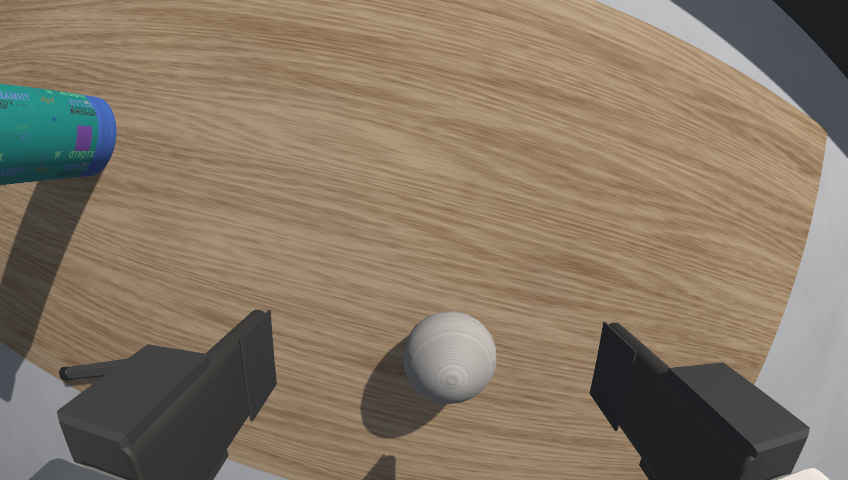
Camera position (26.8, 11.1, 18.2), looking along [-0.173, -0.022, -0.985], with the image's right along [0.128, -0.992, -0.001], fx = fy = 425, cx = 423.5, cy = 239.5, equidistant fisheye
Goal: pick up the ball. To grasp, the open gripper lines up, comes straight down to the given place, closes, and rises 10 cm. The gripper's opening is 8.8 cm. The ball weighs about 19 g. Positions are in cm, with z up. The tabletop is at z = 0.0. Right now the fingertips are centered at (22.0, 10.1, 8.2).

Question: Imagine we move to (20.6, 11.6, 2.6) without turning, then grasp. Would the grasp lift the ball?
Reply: No

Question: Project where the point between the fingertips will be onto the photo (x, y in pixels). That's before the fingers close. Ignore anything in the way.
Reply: (392, 322)

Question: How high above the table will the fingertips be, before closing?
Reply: 2.6 cm
